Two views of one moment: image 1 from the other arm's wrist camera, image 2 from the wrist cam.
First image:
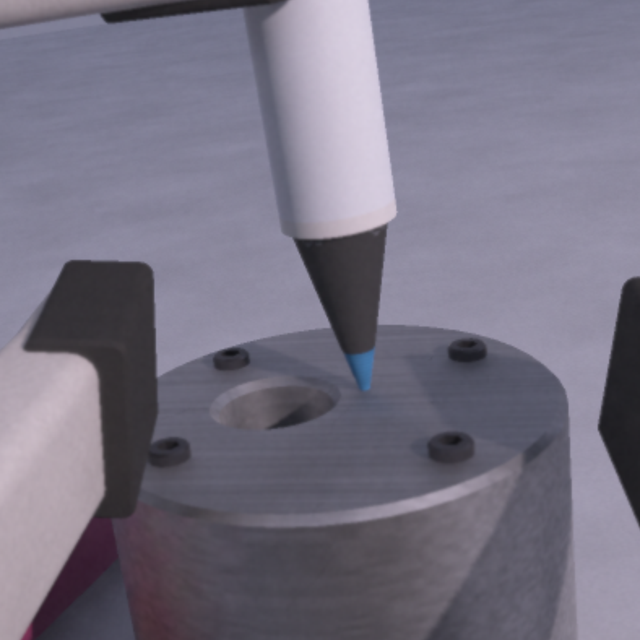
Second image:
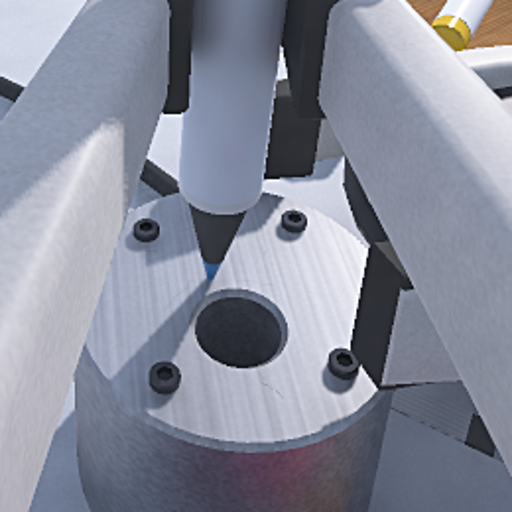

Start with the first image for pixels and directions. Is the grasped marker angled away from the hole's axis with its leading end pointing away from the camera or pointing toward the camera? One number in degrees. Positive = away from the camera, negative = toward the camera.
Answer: 0
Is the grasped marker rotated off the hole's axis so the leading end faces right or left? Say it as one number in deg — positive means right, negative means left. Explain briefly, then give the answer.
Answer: Leading end at [364, 388]
50 mm back along its center line: [307, 18]
If it were straight, that would be at [325, 15]
The difference has a component of 18.5 px left
At about 8.14 px/mm, that's 18.5 / 8.14 = 2.3 mm
Its rear end leans asin(2.3 / 50) = 3° that way, so its leading end points right
Final answer: 3
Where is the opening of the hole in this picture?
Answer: [275, 401]
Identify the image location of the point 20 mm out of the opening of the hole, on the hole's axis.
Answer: [256, 263]
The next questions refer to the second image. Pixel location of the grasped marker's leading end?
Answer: [210, 277]
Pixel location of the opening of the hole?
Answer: [238, 326]
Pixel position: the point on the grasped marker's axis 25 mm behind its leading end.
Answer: [220, 180]
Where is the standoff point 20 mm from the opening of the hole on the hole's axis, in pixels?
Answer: [245, 244]
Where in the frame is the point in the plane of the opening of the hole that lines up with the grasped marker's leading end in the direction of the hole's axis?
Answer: [210, 277]
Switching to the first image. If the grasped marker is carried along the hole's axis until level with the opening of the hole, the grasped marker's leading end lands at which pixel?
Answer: [364, 389]
